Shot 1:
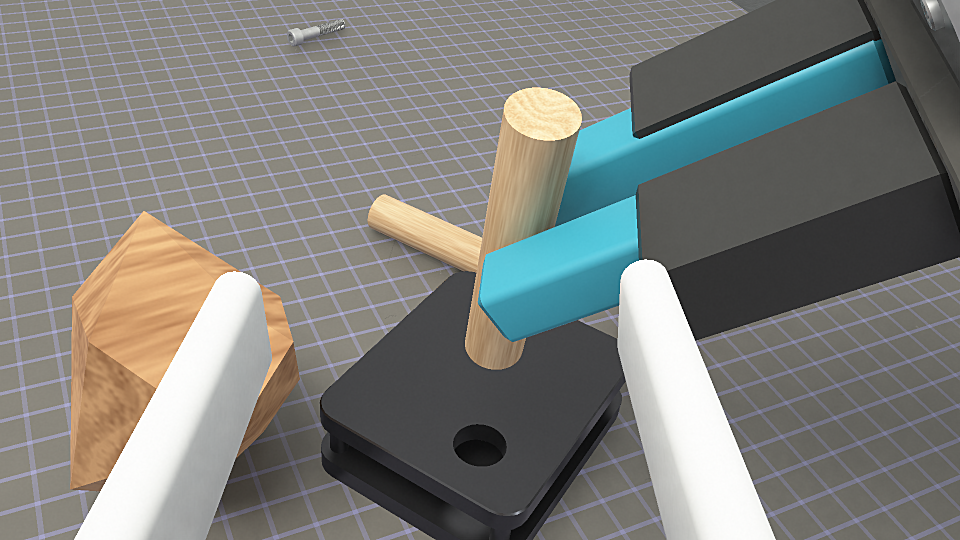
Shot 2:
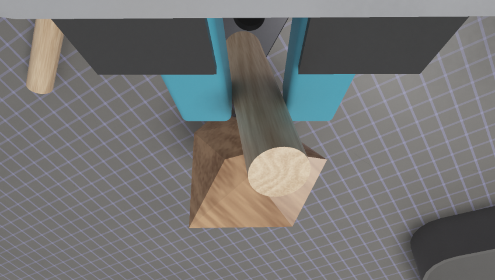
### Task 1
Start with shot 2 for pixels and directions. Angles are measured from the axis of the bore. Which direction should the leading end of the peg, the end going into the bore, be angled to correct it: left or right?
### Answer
right
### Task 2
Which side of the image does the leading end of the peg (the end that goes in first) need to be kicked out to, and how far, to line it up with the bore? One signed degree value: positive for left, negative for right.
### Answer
-10°
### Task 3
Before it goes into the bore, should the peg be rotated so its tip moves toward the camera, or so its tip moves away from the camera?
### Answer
It should be rotated so its tip moves toward the camera.
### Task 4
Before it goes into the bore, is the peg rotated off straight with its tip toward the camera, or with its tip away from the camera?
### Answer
It's rotated with its tip away from the camera.
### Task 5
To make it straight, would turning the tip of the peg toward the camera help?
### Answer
Yes
